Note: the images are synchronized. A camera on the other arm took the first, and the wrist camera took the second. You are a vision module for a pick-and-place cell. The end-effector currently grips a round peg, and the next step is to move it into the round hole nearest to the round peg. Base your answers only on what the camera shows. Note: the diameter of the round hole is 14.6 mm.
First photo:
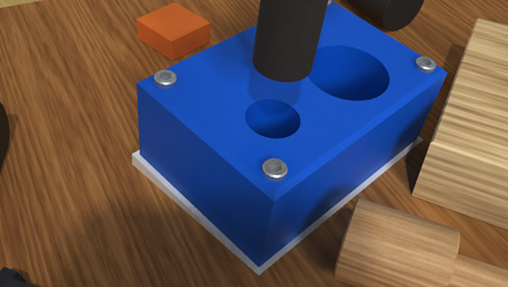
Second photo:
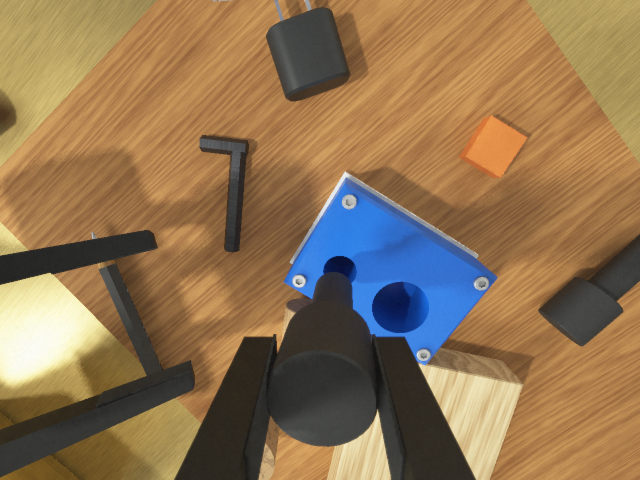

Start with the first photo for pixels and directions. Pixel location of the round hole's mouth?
(272, 118)

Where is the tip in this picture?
(282, 62)

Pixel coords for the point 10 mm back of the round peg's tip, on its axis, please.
(289, 26)

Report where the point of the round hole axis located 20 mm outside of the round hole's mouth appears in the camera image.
(284, 57)

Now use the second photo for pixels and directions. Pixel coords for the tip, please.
(333, 289)

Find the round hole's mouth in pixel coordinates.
(339, 271)

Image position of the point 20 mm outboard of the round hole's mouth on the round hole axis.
(338, 290)

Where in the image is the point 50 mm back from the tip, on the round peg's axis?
(324, 372)

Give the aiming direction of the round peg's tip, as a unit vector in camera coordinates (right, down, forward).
[0.08, -0.25, 0.96]

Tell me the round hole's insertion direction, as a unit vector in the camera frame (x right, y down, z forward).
[0.08, -0.26, 0.96]

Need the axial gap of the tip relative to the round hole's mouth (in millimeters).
19.9 mm

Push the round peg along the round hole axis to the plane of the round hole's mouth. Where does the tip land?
(335, 271)

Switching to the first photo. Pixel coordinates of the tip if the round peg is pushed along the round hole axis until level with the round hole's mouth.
(270, 122)

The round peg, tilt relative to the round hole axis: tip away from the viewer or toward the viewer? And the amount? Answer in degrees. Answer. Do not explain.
0°

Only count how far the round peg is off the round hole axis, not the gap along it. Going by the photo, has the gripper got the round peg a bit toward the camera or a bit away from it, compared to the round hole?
A bit toward the camera, 1.8 mm.

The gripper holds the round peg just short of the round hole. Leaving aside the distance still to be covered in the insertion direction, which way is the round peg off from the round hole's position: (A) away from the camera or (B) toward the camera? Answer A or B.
B
